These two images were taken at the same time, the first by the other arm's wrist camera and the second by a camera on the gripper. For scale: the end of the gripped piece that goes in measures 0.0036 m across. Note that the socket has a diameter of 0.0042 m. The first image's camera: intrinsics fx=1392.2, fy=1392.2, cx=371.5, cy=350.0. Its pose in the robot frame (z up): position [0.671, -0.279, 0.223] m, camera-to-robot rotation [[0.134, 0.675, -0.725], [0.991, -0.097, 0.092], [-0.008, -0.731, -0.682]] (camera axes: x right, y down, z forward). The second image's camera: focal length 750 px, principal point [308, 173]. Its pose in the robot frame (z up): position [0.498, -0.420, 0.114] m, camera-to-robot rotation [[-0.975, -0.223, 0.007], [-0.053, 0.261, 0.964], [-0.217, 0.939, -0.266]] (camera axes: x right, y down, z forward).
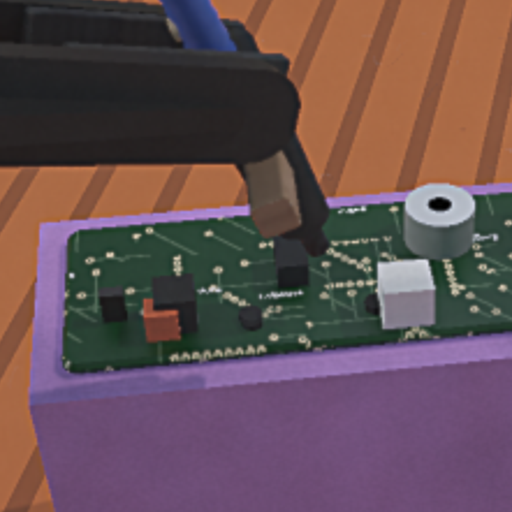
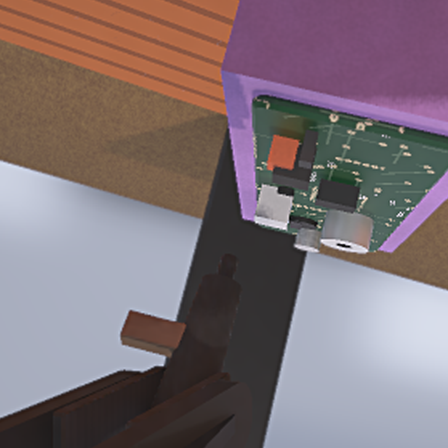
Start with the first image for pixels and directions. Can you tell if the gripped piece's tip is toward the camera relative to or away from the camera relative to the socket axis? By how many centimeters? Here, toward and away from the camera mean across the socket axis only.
toward, 2.7 cm
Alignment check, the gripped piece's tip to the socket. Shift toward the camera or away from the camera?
away
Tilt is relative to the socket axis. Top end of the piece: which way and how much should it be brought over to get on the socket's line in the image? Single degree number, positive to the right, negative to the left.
20°
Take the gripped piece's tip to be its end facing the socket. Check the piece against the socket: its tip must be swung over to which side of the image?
Left
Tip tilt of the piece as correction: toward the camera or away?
As correction, the tip should be tilted 5° toward the camera.
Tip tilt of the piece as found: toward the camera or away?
As found, the tip is tilted 5° away from the camera.
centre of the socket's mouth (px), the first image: [439, 204]
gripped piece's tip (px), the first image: [318, 248]
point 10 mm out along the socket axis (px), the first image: [441, 155]
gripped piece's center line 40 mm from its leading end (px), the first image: [203, 34]
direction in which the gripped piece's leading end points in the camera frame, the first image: [0.34, 0.63, 0.69]
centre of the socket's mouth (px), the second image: [344, 245]
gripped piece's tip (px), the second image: [230, 258]
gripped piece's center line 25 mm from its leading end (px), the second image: [193, 372]
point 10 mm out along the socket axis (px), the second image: [335, 287]
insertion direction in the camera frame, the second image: [0.22, -0.94, 0.27]
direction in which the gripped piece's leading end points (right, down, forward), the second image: [0.21, -0.79, 0.58]
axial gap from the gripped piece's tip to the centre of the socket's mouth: 1.2 cm
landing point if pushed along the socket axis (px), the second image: [244, 202]
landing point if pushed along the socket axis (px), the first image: [321, 309]
